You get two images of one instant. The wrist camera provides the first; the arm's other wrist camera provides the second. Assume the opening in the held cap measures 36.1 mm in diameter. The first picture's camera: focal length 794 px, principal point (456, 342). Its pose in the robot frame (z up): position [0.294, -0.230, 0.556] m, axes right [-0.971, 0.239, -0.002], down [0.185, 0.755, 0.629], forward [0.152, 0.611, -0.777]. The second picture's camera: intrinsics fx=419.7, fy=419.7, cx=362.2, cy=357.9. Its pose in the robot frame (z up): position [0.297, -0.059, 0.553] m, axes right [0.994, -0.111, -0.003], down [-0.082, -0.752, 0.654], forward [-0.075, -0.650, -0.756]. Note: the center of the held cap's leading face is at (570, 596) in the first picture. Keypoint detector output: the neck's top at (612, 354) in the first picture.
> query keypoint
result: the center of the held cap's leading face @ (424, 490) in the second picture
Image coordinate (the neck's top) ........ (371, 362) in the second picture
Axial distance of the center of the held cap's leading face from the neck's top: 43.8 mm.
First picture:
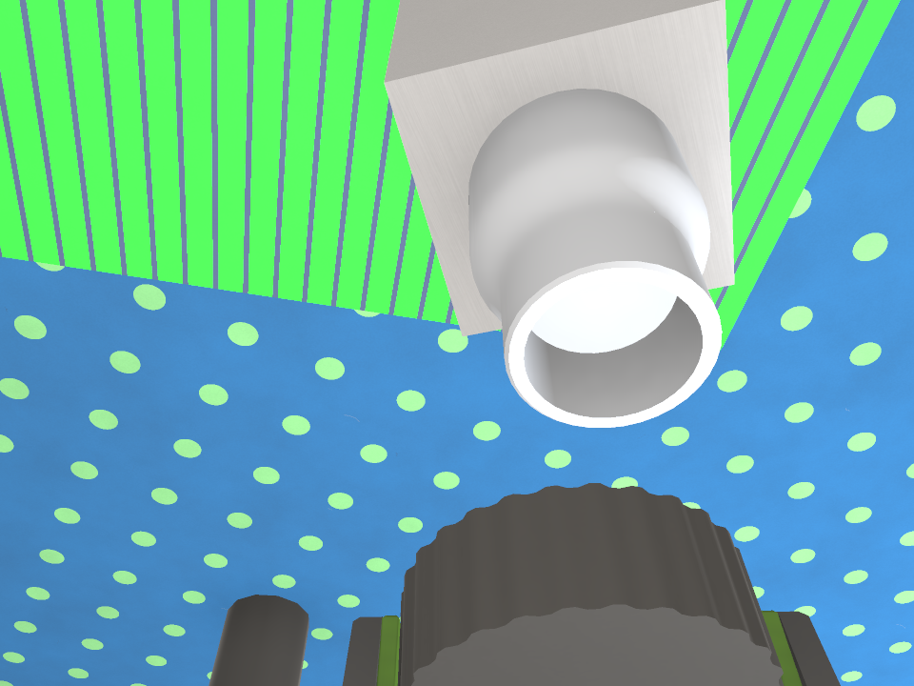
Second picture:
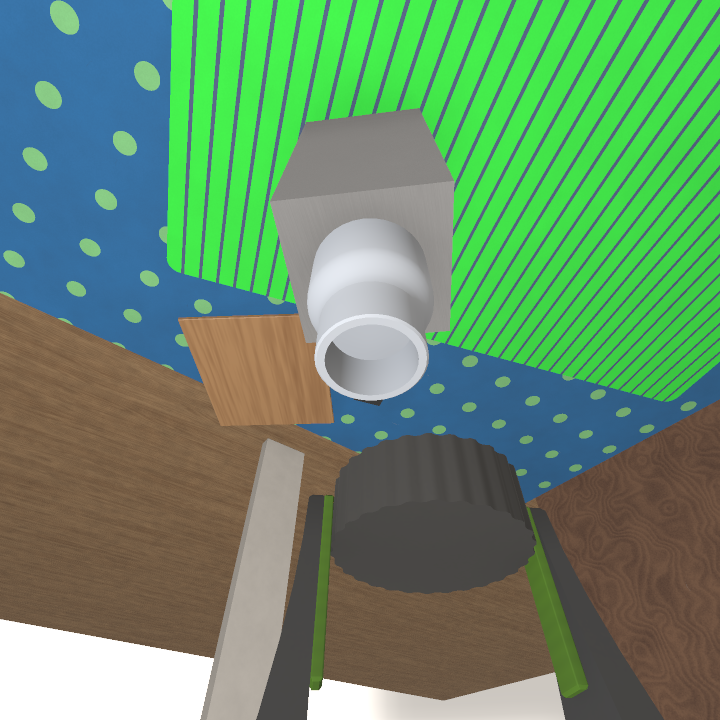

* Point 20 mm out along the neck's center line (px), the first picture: (633, 444)
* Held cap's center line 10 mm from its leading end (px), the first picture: (582, 675)
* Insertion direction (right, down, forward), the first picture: [0.00, -0.63, 0.78]
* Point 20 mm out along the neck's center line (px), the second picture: (372, 411)
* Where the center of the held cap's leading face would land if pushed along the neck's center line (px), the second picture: (409, 362)
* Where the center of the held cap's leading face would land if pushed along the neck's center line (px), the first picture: (541, 360)
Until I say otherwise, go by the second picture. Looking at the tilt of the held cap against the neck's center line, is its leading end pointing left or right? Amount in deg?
1° right
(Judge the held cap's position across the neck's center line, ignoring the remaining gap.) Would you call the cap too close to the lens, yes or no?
No
